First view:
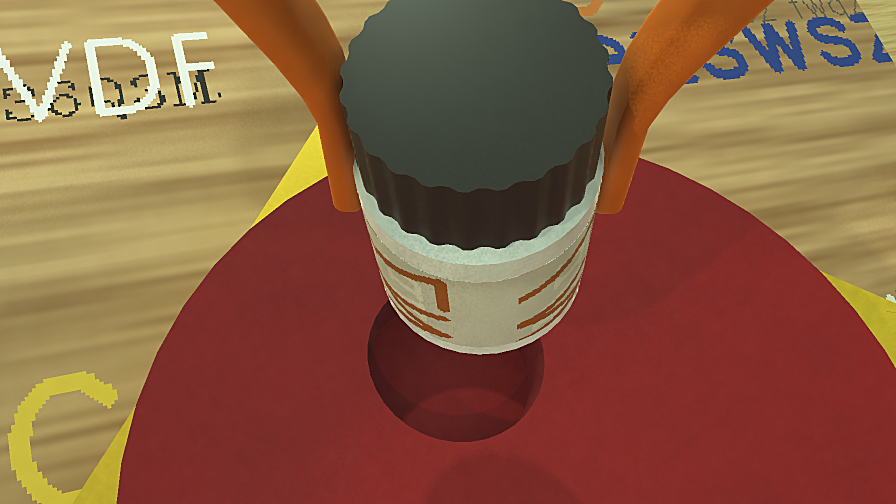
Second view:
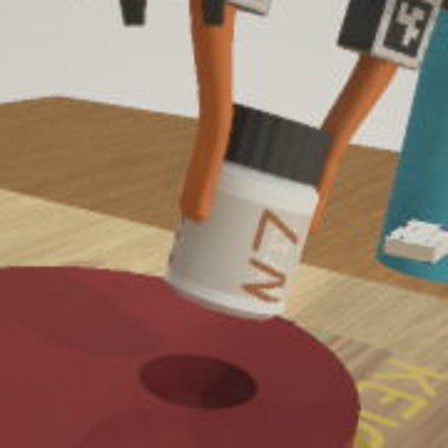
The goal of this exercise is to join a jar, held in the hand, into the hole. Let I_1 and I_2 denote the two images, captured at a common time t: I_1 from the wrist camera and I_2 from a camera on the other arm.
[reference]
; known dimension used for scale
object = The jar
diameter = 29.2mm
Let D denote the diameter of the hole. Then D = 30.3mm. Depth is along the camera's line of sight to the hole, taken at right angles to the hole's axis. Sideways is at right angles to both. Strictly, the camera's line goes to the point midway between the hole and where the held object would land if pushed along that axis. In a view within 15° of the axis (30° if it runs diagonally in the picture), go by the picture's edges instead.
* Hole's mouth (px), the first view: (457, 354)
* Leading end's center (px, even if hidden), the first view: (481, 265)
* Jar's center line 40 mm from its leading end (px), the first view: (475, 98)
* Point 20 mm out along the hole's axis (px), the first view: (479, 302)
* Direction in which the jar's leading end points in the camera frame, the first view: [0.05, 0.46, 0.89]
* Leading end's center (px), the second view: (221, 300)
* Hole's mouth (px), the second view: (197, 380)
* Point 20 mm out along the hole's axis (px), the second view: (208, 306)
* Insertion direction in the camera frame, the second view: [-0.15, 0.90, 0.40]
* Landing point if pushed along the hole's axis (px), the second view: (208, 387)
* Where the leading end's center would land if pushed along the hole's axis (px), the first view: (455, 329)
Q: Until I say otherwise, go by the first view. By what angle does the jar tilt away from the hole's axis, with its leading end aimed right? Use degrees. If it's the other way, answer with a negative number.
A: 10
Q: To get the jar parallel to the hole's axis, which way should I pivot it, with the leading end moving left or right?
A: Left
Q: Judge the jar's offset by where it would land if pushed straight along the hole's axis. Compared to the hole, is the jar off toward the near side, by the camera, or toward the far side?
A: Toward the far side, 4 mm.
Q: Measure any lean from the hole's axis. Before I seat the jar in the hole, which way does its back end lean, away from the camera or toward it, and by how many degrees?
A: Toward the camera, by 7 degrees.
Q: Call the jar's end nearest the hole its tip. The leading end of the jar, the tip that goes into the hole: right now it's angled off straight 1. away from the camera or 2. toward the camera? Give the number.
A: 1
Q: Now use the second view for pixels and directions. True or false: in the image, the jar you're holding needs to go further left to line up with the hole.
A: True
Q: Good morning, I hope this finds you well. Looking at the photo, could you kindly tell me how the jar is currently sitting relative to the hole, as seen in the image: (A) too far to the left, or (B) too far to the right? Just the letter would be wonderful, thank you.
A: B
